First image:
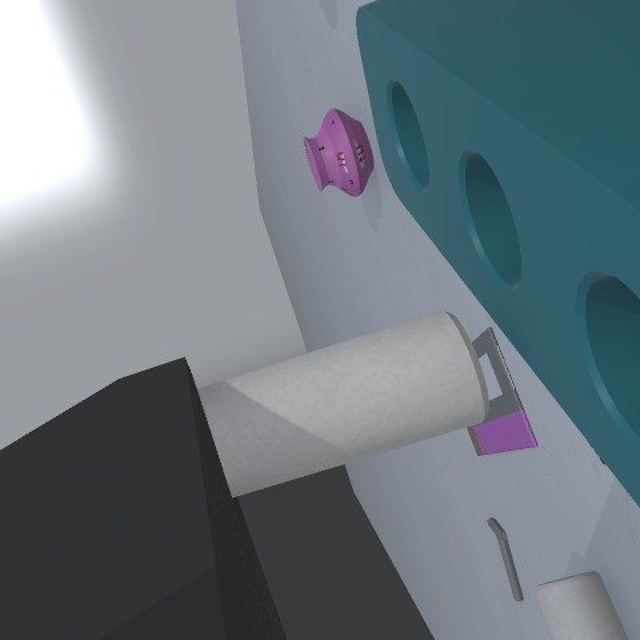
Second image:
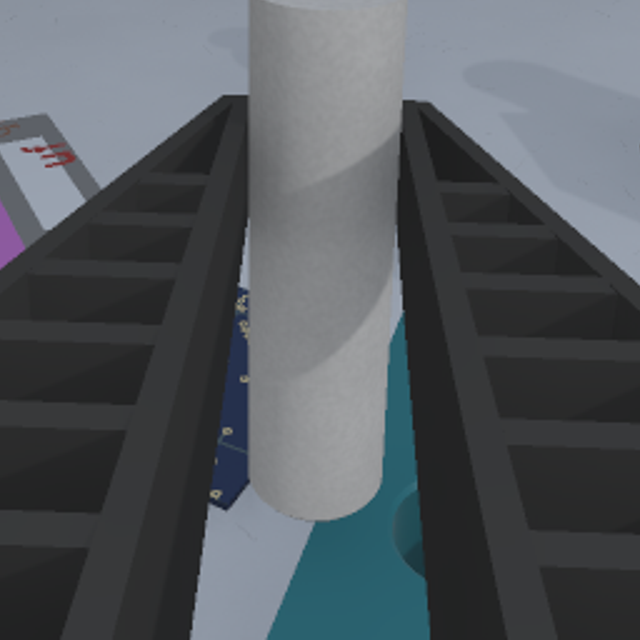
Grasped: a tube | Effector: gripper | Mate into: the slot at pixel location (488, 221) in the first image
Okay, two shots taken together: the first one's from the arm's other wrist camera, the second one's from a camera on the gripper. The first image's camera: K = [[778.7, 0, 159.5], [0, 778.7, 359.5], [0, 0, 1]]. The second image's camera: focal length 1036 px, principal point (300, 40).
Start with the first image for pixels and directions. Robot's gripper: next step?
Move the tube 17.4 mm up in the image and 7.6 mm toward the camera. Then push it straight in.
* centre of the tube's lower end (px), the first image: (466, 364)
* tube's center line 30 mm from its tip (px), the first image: (261, 428)
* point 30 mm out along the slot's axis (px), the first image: (267, 296)
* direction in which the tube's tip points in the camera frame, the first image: [0.94, -0.31, -0.14]
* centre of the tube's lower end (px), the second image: (315, 475)
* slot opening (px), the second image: (464, 529)
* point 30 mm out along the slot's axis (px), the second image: (482, 327)
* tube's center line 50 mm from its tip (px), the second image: (324, 107)
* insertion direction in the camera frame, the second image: [-0.02, 0.94, 0.33]
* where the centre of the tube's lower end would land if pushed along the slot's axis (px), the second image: (313, 517)
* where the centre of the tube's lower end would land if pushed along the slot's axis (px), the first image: (514, 349)
